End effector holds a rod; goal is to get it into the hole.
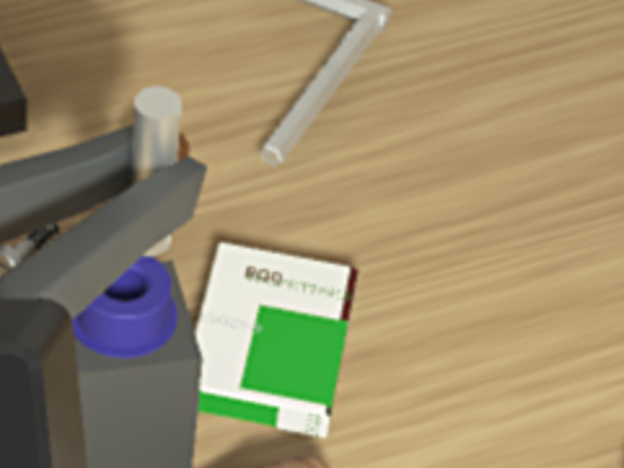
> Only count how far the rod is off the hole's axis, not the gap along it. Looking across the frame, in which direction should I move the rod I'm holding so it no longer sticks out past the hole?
To the left.
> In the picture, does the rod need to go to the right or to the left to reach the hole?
It needs to go to the left.
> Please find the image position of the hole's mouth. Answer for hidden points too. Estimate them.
(124, 282)
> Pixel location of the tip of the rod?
(148, 240)
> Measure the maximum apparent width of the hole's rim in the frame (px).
45
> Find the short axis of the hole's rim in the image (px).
33
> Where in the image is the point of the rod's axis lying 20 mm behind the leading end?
(152, 179)
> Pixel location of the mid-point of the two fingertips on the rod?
(161, 171)
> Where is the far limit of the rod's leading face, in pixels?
(149, 224)
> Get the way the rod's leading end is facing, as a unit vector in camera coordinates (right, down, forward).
[0.00, 0.74, 0.68]
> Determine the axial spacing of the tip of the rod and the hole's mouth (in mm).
16.6
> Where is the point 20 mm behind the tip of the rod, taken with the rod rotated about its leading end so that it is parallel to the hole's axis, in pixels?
(152, 179)
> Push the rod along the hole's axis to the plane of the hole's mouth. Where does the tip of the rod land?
(144, 288)
